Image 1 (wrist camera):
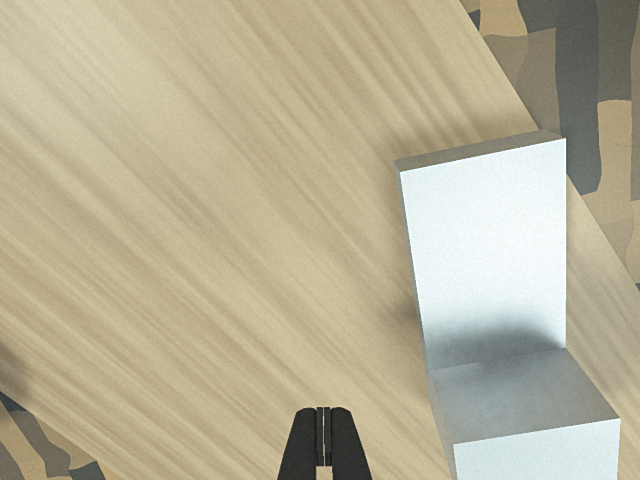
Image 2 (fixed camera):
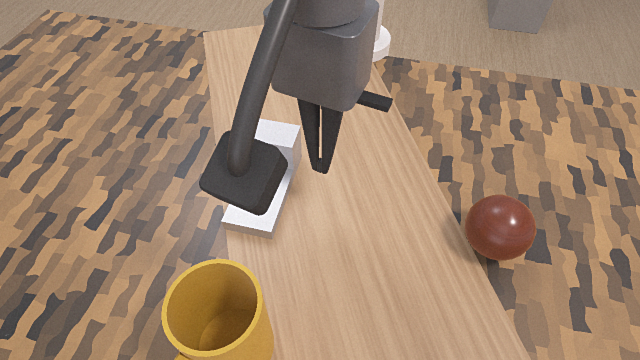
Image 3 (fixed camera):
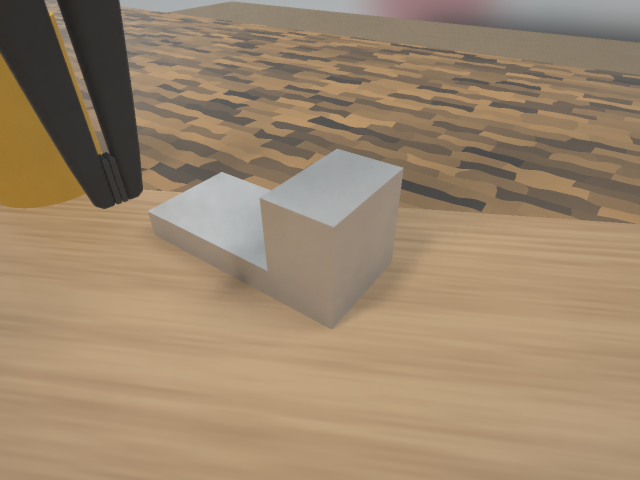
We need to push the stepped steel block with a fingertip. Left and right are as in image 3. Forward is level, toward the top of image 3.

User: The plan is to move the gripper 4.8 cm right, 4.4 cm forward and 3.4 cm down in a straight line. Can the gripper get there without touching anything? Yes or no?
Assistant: Yes
